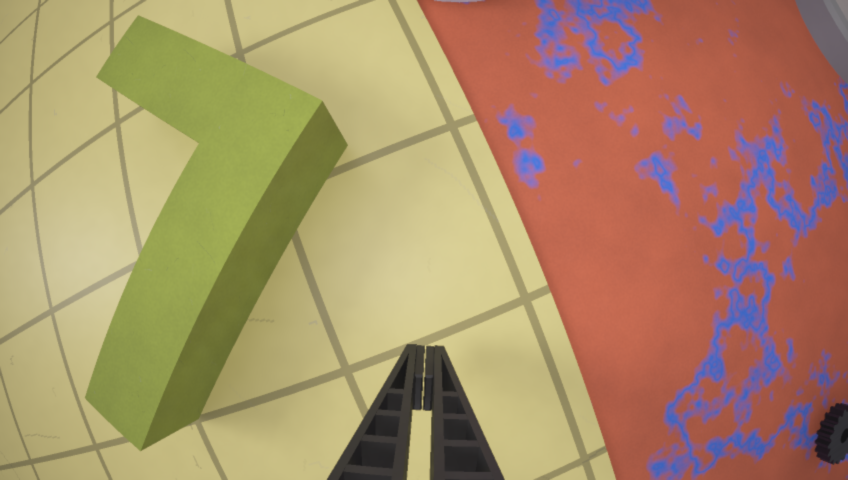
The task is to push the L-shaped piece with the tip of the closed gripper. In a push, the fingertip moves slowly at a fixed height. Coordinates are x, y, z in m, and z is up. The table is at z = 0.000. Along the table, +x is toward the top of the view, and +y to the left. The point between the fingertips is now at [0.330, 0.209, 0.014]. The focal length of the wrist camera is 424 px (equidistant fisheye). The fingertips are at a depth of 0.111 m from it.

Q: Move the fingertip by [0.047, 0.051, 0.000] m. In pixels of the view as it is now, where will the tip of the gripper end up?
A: [249, 192]

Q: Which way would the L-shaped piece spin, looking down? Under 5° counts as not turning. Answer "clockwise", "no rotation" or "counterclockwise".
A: counterclockwise

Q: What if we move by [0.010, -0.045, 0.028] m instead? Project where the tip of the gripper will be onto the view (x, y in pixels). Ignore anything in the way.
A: [629, 331]

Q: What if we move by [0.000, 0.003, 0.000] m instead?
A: [414, 361]
